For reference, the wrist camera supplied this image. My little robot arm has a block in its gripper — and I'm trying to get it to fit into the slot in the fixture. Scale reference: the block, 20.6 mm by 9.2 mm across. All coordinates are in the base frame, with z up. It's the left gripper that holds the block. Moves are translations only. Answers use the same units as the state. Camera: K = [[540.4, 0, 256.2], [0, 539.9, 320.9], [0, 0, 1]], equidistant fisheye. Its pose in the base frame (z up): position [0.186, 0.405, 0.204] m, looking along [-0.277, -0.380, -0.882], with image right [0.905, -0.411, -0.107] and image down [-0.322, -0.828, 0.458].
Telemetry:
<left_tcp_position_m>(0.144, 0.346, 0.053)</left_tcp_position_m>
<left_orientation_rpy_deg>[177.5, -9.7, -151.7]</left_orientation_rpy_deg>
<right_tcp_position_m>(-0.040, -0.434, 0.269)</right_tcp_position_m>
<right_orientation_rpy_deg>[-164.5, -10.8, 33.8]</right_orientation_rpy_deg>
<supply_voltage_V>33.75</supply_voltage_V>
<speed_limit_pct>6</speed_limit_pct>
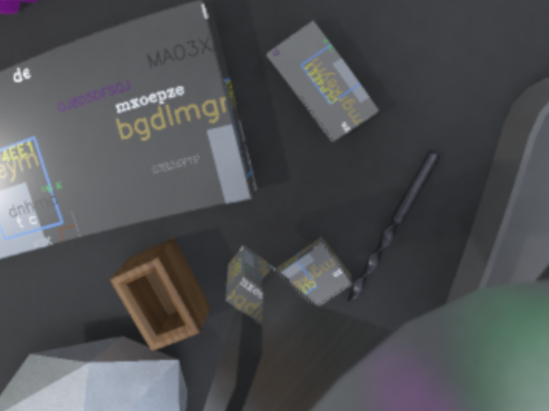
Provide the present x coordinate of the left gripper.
0.144
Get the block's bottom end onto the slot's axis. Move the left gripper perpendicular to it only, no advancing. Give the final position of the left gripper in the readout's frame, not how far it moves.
(0.100, 0.348, 0.053)
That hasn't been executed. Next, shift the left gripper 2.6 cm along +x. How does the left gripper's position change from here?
(0.026, 0.000, 0.000)
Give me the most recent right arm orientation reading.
[-164.5, -10.8, 33.8]
